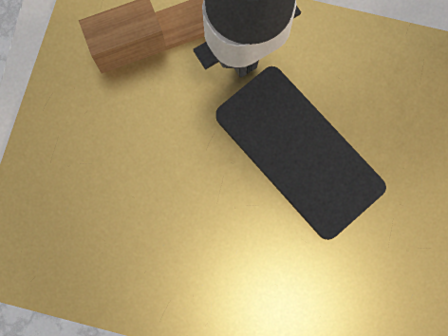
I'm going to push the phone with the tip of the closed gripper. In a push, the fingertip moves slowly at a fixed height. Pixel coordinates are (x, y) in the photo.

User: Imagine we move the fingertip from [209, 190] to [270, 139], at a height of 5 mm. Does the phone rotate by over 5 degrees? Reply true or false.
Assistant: true
